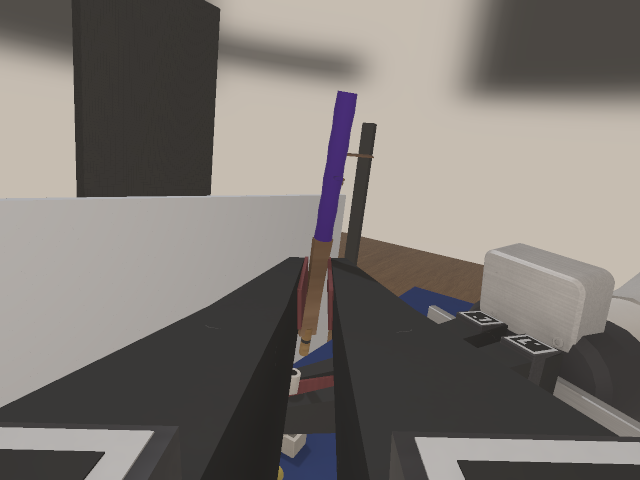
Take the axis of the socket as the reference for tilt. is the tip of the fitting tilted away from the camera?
yes

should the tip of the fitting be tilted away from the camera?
no

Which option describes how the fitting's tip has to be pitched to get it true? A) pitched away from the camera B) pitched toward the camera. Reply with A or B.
B

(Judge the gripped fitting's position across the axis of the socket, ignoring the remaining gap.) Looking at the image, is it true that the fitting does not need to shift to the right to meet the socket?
Yes

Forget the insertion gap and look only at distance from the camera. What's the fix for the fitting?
Move it toward the camera.

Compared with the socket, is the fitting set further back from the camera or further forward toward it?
Further back
